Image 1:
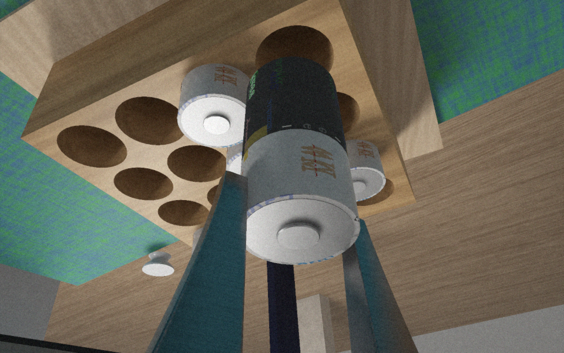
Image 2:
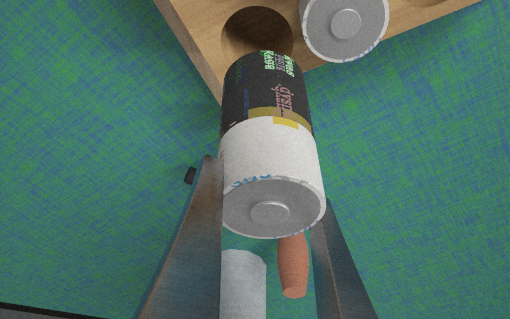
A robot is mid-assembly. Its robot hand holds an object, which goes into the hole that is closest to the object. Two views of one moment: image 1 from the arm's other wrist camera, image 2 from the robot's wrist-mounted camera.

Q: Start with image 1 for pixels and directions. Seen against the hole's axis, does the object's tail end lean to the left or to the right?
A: Left
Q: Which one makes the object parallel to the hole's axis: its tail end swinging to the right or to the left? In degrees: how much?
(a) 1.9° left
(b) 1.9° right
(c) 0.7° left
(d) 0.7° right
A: b
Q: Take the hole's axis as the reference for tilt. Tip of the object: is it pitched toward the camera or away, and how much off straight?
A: Away, 6.2°
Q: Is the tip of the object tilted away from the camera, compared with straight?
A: Yes
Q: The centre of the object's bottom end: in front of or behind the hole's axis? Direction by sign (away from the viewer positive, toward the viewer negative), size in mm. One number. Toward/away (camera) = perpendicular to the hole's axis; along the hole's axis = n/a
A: -6
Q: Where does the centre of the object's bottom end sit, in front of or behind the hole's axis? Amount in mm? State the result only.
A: 6 mm in front
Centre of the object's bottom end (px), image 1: [291, 95]
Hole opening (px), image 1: [294, 60]
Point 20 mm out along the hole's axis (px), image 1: [298, 92]
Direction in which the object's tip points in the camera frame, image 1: [-0.01, -0.74, 0.67]
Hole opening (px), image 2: [257, 43]
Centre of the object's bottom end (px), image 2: [263, 86]
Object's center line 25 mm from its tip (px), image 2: [265, 127]
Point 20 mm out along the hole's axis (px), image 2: [255, 63]
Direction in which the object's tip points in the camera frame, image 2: [-0.01, -0.74, 0.67]
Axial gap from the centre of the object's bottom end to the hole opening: 28 mm
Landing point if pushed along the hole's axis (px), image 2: [264, 55]
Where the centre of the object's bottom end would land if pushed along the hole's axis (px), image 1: [286, 49]
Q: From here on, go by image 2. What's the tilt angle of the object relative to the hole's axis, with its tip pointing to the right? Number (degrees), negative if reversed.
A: -2.8
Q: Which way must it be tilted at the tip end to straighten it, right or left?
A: right
